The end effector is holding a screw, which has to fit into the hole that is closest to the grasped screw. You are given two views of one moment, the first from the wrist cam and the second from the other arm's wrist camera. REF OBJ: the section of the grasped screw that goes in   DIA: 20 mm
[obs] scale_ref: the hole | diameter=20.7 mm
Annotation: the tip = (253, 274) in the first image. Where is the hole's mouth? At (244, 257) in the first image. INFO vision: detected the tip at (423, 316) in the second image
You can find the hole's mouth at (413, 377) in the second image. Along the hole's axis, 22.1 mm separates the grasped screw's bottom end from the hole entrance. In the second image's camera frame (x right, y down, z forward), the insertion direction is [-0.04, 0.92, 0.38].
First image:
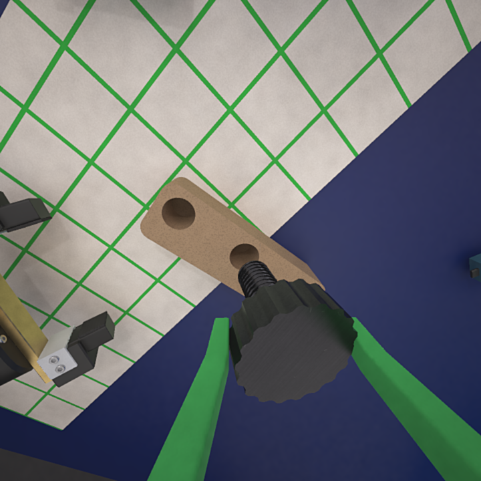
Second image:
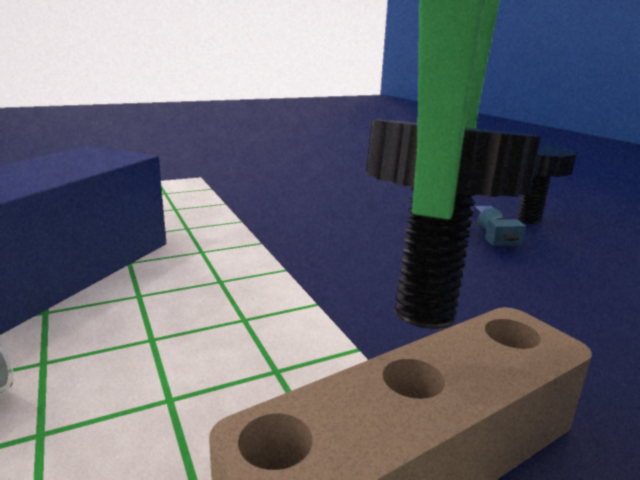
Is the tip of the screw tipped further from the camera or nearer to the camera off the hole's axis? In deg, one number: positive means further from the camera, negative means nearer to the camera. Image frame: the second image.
-8
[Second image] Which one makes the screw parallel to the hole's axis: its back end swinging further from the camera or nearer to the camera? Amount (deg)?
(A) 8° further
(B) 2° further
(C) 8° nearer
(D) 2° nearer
C
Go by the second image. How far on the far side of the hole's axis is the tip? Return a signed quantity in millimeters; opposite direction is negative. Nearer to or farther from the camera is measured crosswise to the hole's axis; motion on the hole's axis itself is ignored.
+3
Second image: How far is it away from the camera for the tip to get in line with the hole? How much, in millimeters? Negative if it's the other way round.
-3
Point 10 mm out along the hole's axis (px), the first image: (246, 264)
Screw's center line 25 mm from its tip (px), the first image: (267, 299)
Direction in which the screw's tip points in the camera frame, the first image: [-0.22, -0.38, 0.90]
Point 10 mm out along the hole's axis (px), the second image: (416, 352)
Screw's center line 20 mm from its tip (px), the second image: (433, 257)
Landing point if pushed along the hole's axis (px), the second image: (416, 373)
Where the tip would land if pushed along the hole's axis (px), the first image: (248, 257)
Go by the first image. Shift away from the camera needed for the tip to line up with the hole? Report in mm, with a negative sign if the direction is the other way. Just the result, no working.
-1
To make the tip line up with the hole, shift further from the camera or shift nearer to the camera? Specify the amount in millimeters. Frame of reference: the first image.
1 mm nearer
